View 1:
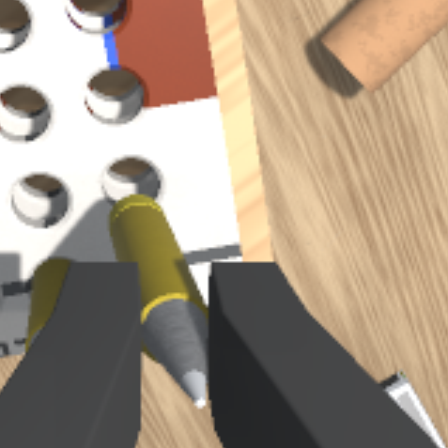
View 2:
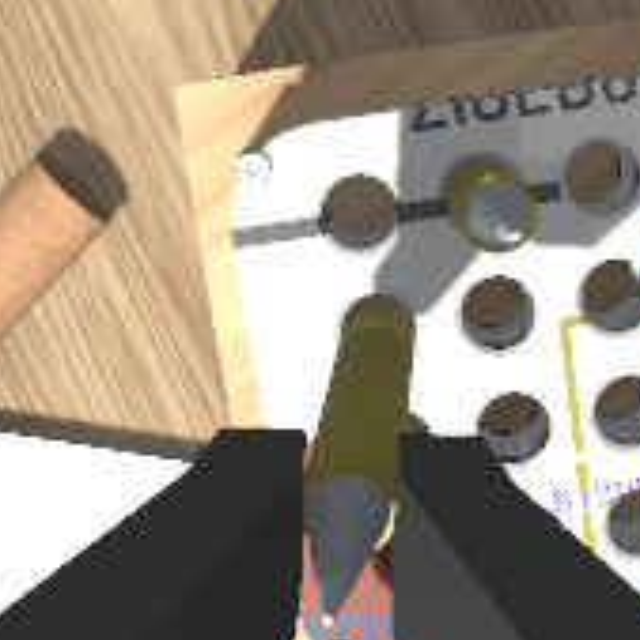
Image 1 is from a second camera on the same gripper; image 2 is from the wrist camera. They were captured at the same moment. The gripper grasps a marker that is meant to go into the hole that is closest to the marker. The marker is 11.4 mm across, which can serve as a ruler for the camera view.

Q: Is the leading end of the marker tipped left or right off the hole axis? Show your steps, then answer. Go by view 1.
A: Leading end at (136, 220)
50 mm back along its center line: (166, 305)
If it were straight, that would be at (146, 341)
The difference has a component of 22.5 px right
At about 6.4 px/mm, that's 22.5 / 6.4 = 3.5 mm
Its tail end leans asin(3.5 / 50) = 4° that way, so its leading end points left
Answer: left
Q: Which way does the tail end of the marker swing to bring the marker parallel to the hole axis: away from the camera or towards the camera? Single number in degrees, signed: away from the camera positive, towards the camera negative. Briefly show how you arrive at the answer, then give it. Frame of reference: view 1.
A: Leading end at (136, 220)
50 mm back along its center line: (166, 305)
If it were straight, that would be at (146, 341)
The difference has a component of 32.5 px towards the camera
At about 5.68 px/mm, that's 32.5 / 5.68 = 5.7 mm
Its tail end leans asin(5.7 / 50) = 7° that way, so its leading end points away from the camera
Answer: +7
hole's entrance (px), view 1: (131, 187)
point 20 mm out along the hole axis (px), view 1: (134, 222)
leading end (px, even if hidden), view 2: (377, 346)
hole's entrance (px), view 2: (378, 331)
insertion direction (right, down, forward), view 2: [0.02, -0.26, 0.96]
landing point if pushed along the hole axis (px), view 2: (376, 325)
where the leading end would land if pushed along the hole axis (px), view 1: (133, 191)
